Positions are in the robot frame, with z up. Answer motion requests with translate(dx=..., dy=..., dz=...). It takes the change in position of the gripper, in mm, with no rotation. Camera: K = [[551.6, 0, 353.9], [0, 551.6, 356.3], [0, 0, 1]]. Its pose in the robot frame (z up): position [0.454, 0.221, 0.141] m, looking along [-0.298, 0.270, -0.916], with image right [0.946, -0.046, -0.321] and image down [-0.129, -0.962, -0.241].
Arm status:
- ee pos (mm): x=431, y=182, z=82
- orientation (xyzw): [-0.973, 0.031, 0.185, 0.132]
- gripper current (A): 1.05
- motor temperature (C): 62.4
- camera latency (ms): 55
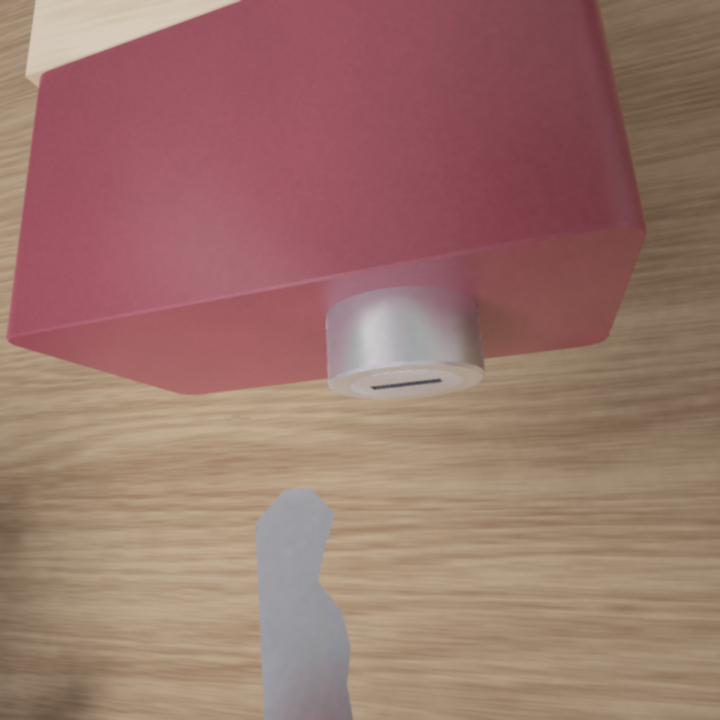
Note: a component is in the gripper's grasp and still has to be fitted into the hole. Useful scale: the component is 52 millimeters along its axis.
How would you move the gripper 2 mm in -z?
translate(dx=0, dy=0, dz=-2)
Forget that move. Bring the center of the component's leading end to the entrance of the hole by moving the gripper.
translate(dx=9, dy=14, dz=-15)
